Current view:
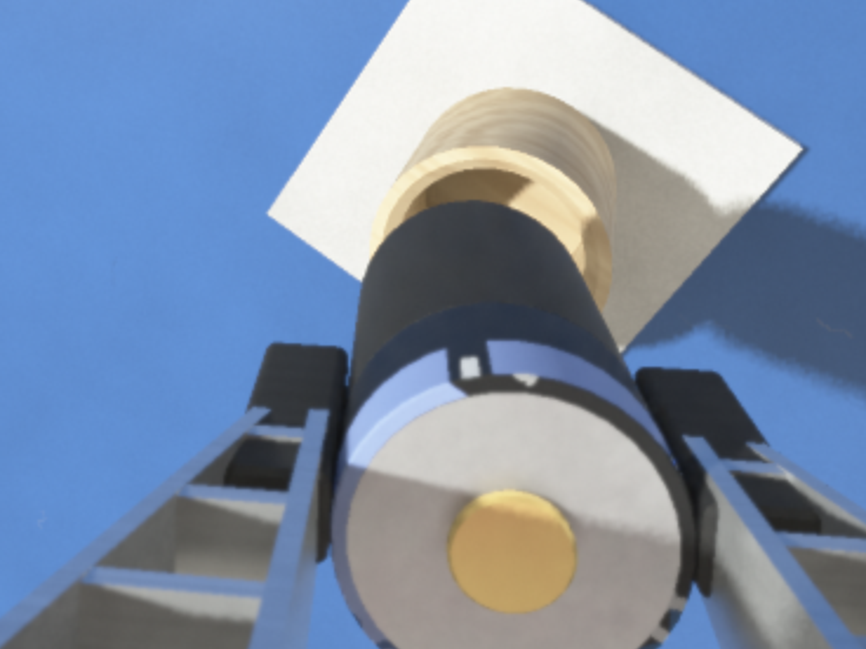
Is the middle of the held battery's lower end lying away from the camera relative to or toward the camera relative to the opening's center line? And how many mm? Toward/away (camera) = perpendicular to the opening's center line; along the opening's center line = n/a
9.6 mm toward
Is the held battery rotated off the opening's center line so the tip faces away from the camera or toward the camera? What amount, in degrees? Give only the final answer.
8.1° away
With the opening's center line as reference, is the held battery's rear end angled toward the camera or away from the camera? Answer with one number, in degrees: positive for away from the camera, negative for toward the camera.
-8.1
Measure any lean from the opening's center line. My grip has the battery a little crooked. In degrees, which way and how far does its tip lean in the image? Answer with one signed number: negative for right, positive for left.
9.0°
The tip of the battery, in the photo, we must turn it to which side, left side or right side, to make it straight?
right
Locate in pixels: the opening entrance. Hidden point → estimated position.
(486, 261)
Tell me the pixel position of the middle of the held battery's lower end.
(471, 308)
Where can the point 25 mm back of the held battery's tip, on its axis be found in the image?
(486, 399)
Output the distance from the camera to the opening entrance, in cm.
16.8 cm
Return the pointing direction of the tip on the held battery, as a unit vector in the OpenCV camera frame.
[0.12, -0.17, 0.98]
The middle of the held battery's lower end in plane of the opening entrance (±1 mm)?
no
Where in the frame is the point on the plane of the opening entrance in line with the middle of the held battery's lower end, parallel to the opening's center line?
(505, 204)
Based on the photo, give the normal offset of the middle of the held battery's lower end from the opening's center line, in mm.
9.6
